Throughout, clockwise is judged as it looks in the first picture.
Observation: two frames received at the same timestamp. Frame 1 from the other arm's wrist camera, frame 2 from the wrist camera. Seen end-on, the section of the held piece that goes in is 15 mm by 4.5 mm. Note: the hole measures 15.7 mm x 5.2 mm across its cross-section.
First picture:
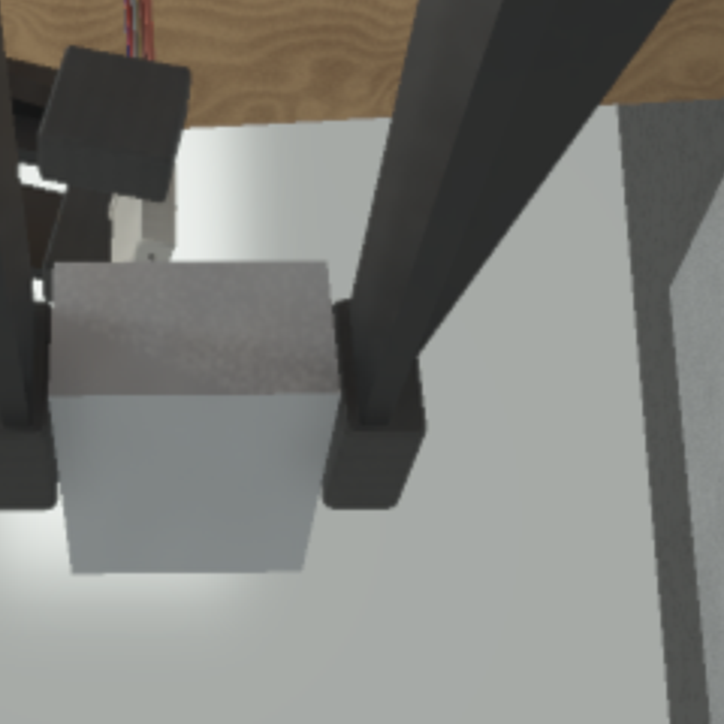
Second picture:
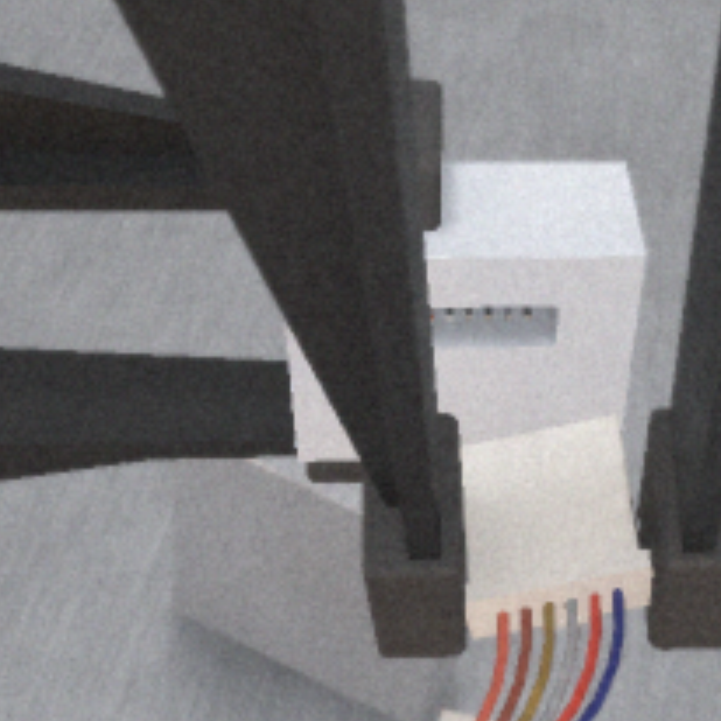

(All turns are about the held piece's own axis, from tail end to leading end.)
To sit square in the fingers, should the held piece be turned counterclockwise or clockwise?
Counterclockwise

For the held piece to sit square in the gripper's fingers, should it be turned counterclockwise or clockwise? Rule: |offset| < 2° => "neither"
Counterclockwise

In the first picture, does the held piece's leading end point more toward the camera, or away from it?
Toward
